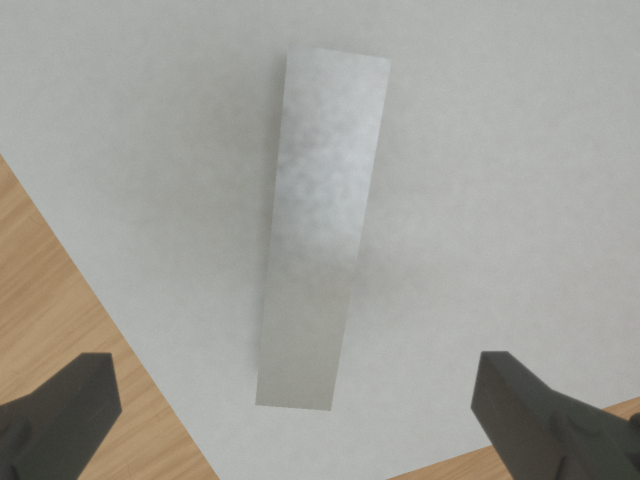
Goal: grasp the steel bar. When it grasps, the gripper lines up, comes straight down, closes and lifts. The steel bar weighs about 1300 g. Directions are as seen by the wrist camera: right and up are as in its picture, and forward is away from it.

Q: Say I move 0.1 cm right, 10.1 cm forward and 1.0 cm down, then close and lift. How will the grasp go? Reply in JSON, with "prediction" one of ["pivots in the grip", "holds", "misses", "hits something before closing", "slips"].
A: {"prediction": "pivots in the grip"}
